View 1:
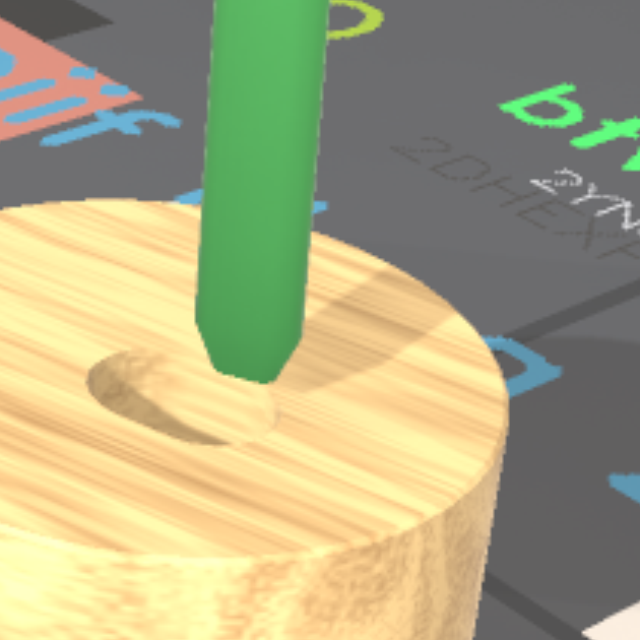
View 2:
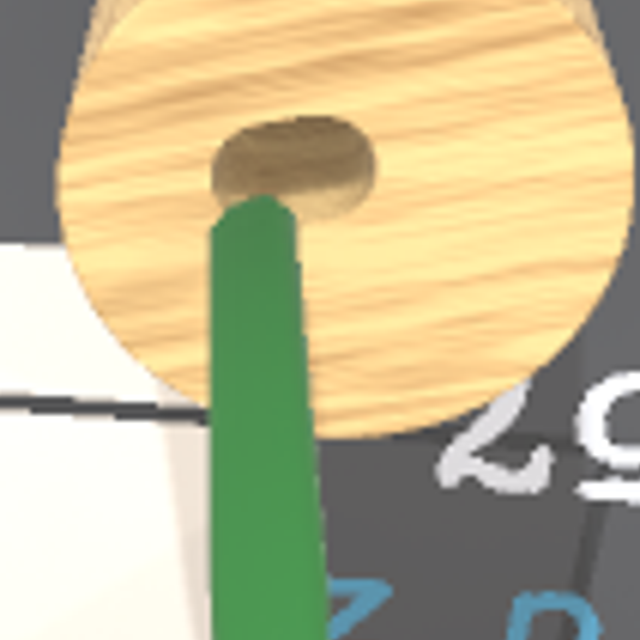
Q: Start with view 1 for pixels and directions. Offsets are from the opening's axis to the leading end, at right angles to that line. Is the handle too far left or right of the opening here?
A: right

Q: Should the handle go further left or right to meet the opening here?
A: left

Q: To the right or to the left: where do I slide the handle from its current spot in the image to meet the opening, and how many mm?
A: To the left, 4.7 mm

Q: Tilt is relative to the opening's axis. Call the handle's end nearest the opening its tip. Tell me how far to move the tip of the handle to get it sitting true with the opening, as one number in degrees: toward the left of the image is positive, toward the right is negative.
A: 2°

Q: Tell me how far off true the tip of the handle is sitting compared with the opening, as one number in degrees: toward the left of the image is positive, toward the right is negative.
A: -2°

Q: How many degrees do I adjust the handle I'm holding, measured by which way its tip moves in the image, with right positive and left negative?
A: -2°

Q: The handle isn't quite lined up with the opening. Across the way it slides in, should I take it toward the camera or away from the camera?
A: away

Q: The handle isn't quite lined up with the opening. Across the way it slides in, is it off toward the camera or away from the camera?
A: toward

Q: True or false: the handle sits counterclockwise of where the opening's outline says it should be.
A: True.

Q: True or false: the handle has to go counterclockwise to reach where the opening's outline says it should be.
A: False.
